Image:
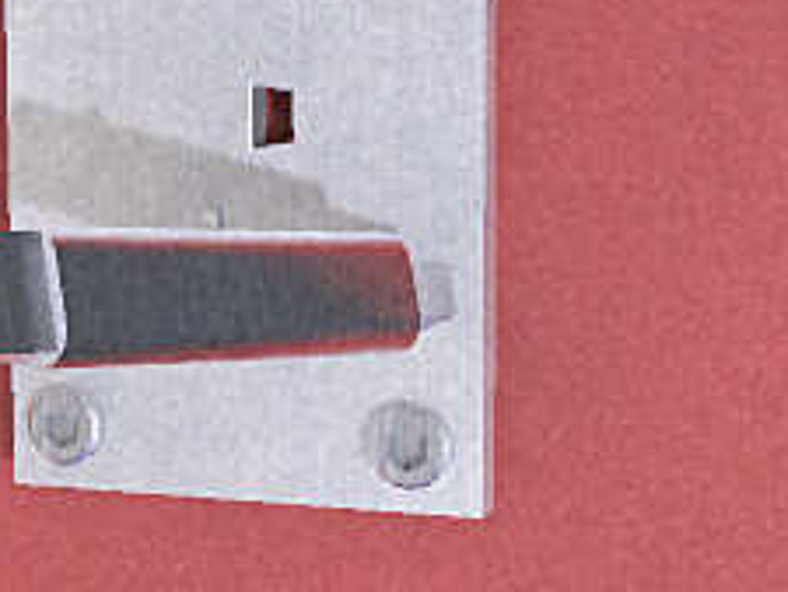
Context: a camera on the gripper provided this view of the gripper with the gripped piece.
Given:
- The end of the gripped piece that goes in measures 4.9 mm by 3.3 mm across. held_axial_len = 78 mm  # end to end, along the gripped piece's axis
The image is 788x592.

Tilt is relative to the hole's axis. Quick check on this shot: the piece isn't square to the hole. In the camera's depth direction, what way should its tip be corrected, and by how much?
Away from the camera, 21°
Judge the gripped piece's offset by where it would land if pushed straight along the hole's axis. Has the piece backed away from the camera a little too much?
No
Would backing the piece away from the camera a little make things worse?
No
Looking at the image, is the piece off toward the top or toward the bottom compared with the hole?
It's off toward the bottom of the image.
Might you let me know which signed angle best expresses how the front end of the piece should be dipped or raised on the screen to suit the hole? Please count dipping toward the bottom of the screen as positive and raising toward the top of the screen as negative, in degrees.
-8°
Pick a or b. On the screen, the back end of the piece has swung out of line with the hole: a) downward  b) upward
b
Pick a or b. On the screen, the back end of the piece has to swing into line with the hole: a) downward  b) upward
a
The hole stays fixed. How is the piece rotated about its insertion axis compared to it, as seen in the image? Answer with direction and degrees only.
counterclockwise 15 degrees
